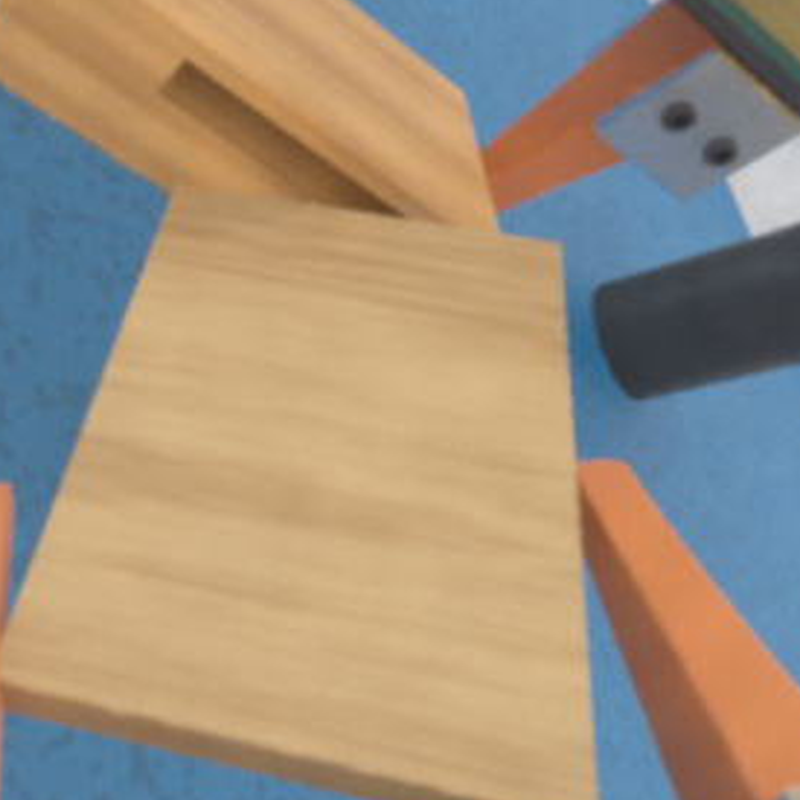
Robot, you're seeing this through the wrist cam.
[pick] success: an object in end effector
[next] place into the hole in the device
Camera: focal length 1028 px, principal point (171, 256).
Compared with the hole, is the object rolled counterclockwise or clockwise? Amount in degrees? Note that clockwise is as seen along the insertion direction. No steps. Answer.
counterclockwise, 36 deg

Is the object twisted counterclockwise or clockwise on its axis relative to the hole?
counterclockwise

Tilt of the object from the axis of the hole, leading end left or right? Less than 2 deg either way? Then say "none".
right

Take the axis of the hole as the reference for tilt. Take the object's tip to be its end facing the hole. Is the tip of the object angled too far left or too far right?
Too far right

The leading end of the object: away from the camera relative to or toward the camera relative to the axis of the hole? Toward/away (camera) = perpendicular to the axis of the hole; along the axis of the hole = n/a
away

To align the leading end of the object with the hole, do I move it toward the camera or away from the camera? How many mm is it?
toward, 4.6 mm

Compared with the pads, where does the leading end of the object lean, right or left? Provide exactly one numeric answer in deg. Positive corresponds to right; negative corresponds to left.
17

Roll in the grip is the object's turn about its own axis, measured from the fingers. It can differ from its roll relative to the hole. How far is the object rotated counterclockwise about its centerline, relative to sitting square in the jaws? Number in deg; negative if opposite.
1

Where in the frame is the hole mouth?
(321, 182)

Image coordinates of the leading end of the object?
(359, 227)

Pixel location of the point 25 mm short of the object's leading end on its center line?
(335, 383)

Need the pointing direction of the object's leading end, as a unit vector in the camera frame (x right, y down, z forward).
[0.23, -0.65, 0.72]

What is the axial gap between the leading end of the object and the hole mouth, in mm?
3.5 mm

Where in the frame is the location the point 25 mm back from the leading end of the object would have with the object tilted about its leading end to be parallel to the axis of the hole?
(374, 383)

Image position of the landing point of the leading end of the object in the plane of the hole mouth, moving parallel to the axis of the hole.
(358, 209)

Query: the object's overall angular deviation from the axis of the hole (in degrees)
9 deg
